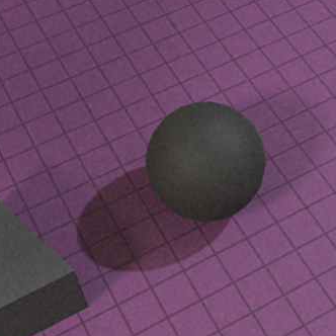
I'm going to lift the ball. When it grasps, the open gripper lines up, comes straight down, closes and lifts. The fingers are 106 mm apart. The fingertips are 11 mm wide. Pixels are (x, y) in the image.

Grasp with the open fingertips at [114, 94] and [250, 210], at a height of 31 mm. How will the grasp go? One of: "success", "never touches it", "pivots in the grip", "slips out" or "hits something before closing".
success
